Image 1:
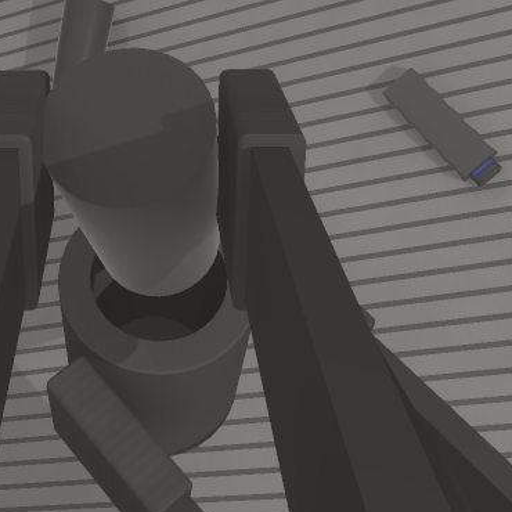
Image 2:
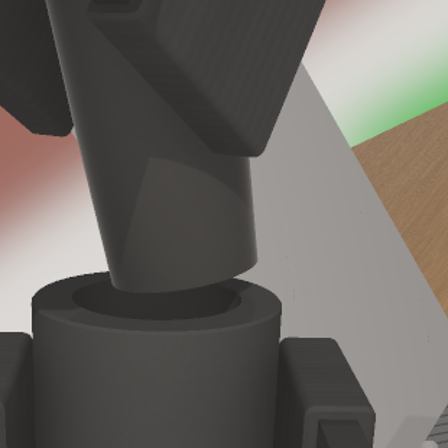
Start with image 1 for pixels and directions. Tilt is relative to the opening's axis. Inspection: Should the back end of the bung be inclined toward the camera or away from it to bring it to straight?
The back end should be inclined 8.2° away from the camera.
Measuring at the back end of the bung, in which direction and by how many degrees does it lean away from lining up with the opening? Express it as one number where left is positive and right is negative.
+7.0°
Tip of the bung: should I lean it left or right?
Left.
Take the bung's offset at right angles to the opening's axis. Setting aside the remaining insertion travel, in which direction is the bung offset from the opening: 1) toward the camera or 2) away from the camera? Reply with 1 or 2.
2
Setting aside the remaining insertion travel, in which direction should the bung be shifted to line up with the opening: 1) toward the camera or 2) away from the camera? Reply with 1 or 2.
1
